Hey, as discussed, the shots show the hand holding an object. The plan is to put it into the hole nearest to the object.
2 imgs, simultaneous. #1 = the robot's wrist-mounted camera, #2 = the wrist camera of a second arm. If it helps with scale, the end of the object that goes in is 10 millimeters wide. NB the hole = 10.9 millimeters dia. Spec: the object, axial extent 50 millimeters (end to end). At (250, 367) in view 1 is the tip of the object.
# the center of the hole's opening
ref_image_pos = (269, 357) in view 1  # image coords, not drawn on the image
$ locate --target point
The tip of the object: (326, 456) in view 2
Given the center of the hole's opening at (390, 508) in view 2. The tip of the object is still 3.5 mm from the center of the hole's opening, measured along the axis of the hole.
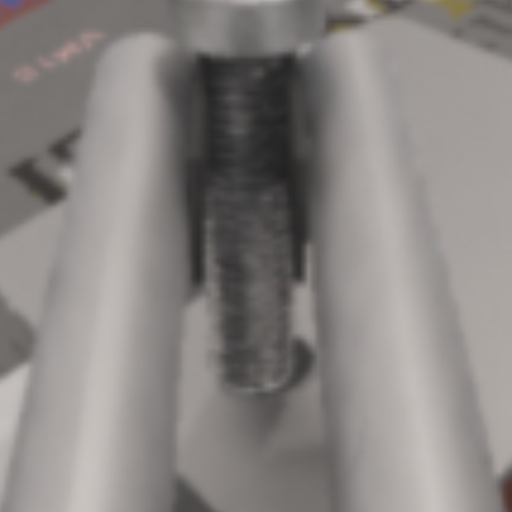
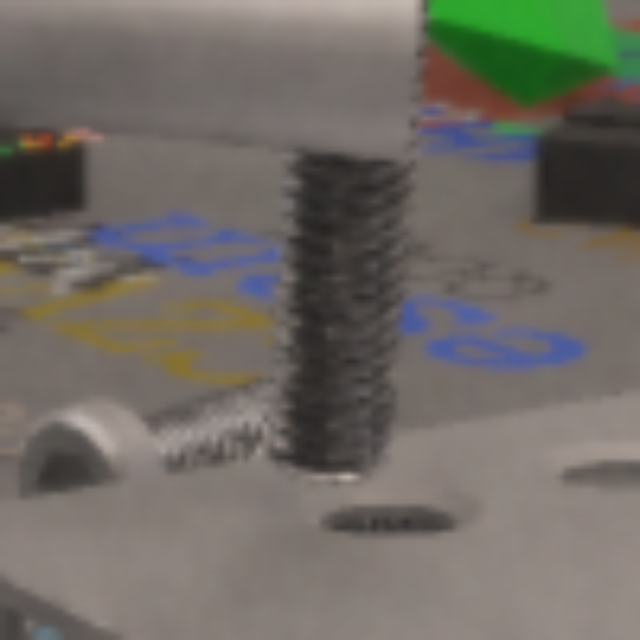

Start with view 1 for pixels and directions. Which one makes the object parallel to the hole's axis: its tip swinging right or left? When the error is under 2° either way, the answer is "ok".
right
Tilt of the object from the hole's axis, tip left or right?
left
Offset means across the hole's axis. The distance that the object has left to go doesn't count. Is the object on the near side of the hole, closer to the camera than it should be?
Yes
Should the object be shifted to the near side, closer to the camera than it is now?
No
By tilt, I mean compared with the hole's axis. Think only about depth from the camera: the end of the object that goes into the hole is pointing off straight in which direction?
Toward the camera
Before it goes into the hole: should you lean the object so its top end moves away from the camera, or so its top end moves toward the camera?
toward
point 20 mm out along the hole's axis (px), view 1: (230, 230)
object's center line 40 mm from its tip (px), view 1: (247, 54)
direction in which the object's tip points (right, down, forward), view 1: [0.01, 0.87, 0.50]
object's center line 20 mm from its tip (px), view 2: (347, 194)
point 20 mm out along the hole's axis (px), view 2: (394, 230)
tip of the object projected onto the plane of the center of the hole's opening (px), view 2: (326, 502)
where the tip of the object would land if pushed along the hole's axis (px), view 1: (257, 388)
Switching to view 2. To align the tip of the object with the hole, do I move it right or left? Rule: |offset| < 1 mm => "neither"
right
